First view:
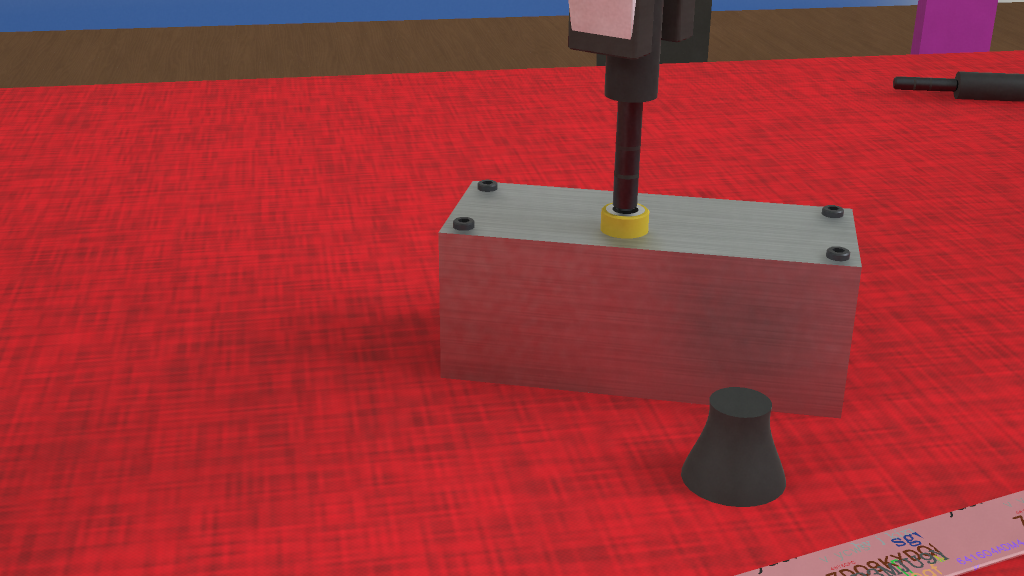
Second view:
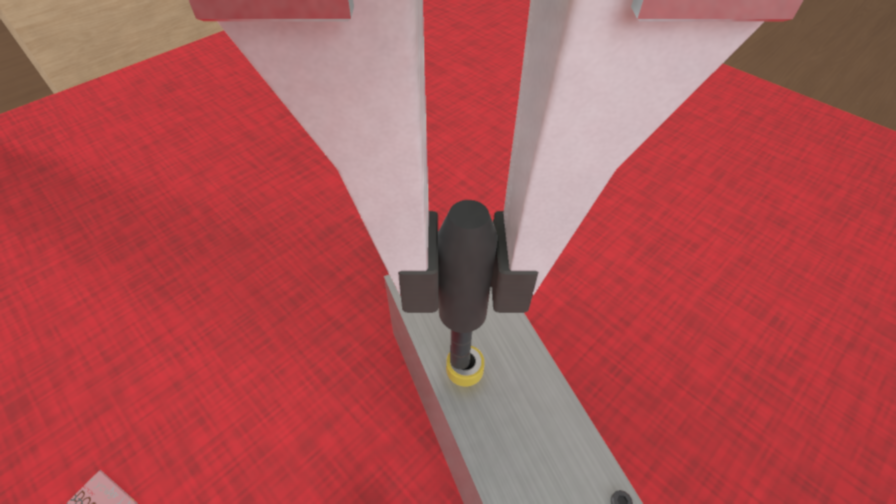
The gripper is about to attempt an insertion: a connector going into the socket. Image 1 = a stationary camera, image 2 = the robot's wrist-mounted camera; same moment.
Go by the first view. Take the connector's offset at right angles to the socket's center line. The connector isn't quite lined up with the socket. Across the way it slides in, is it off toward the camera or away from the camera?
toward
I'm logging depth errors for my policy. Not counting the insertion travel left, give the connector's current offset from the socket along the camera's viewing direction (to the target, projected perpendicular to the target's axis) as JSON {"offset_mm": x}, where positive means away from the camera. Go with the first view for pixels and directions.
{"offset_mm": -2.1}
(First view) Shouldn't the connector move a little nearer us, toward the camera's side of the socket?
No
